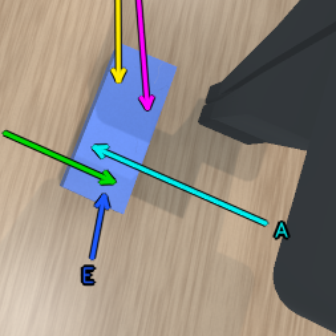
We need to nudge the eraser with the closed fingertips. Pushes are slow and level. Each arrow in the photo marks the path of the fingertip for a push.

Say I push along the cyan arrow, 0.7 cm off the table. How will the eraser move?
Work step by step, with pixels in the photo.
The push goes from [265, 223] to [94, 147].
In the photo, it goes mostly left.
The center of mass is at [118, 126].
The push's line passes below the center of mass.
Pushing left, below the center of mass, turns it clockwise.
Answer: It slides, and turns clockwise by about 40° (seen from above).
